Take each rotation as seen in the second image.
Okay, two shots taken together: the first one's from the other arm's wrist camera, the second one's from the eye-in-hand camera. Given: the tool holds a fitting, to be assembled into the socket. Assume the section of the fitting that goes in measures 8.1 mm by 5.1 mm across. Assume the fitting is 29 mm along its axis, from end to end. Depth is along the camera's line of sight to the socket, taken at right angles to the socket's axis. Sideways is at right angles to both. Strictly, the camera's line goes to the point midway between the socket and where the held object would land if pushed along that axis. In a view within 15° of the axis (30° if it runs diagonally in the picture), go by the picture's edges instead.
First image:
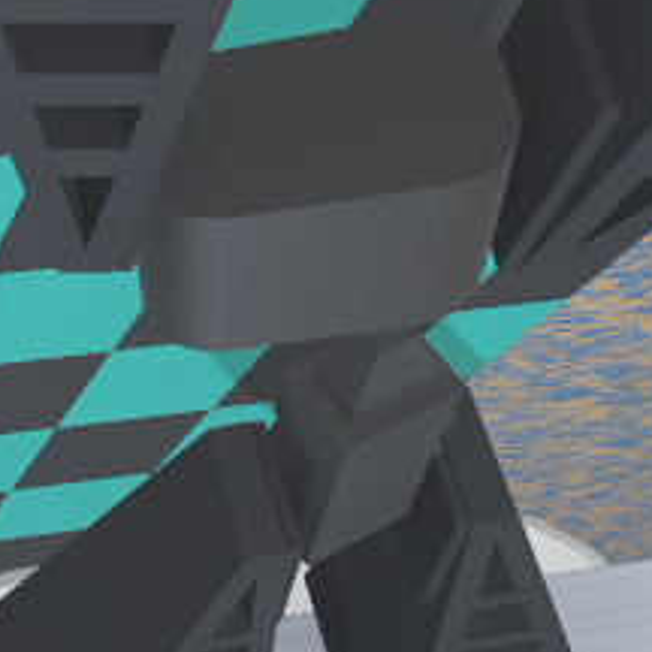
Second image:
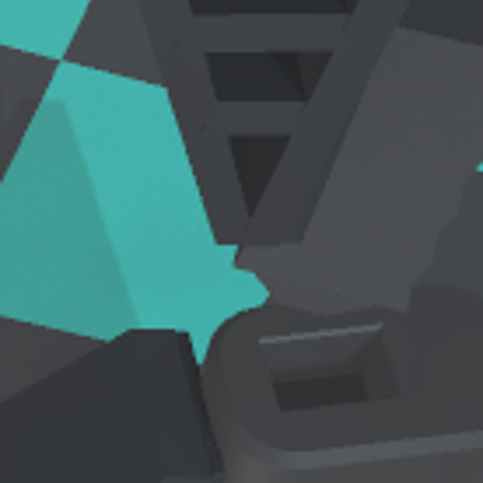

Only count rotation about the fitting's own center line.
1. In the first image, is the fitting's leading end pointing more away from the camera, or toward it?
toward
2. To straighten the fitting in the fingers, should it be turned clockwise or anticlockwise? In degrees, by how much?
20 deg anticlockwise
